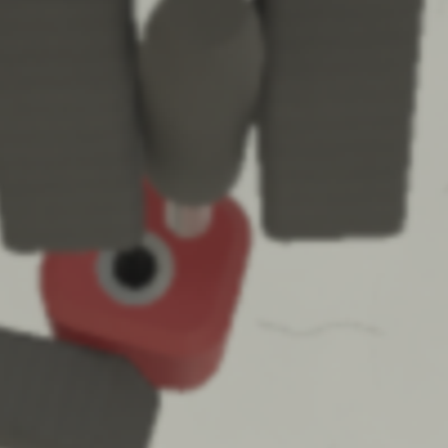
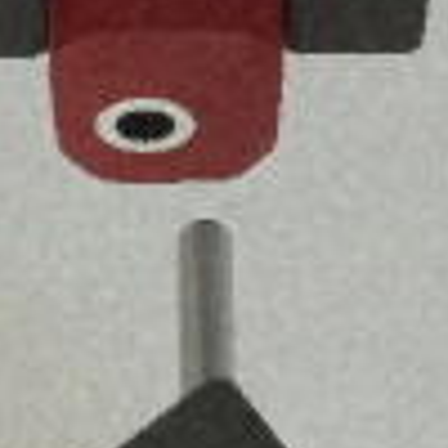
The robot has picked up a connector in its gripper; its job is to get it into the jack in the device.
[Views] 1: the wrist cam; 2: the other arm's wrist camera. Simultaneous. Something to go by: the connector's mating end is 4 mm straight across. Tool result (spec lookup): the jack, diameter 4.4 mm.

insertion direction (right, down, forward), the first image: [-0.02, 0.03, 1.00]
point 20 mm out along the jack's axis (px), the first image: (132, 208)
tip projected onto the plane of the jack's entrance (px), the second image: (203, 152)
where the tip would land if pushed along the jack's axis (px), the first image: (186, 234)
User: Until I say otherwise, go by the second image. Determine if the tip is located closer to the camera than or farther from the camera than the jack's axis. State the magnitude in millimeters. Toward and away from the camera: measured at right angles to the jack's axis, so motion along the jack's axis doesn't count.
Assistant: farther, 3.9 mm
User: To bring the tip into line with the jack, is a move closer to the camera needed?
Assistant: yes
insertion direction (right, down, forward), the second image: [0.00, -0.92, 0.39]
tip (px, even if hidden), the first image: (188, 216)
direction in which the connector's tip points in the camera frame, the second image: [0.00, -0.92, 0.39]
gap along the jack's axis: 6.3 mm
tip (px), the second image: (204, 228)
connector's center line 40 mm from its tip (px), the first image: (201, 56)
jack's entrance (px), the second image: (145, 125)
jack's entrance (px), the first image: (134, 267)
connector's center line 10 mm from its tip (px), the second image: (206, 354)
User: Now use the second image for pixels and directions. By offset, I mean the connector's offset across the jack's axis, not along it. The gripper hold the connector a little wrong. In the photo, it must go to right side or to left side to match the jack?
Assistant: Left side
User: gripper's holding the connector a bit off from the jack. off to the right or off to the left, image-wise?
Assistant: to the right
